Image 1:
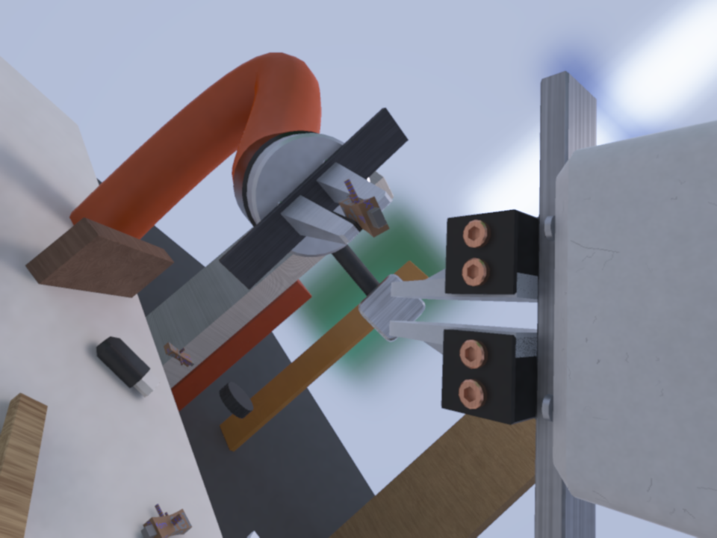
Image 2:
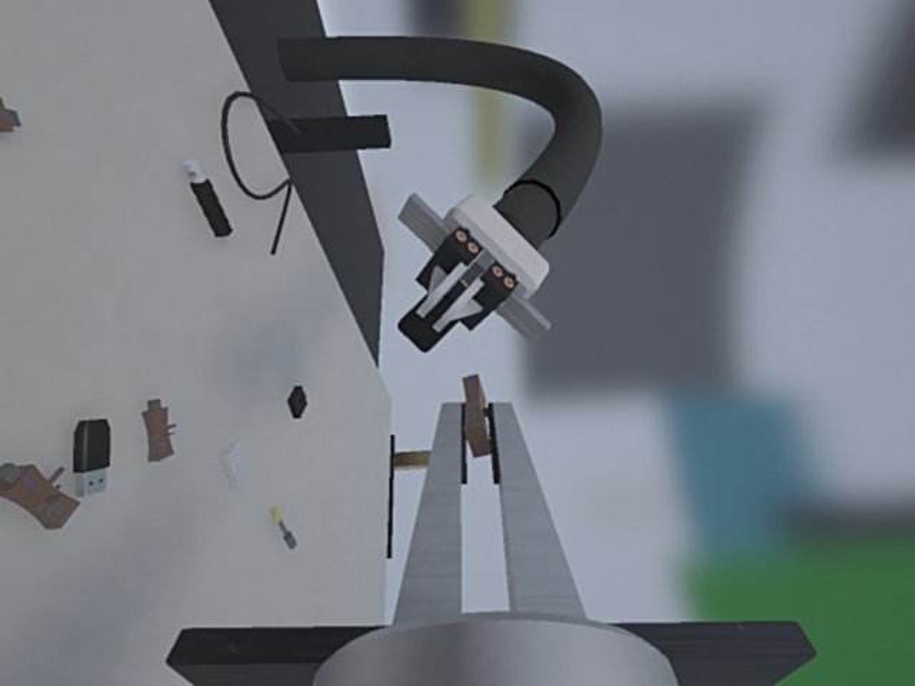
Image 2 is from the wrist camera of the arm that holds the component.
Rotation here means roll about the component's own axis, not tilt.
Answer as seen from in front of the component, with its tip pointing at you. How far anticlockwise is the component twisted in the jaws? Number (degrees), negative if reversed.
-14.9
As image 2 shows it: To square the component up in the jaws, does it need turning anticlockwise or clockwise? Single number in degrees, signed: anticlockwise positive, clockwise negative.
-14.9
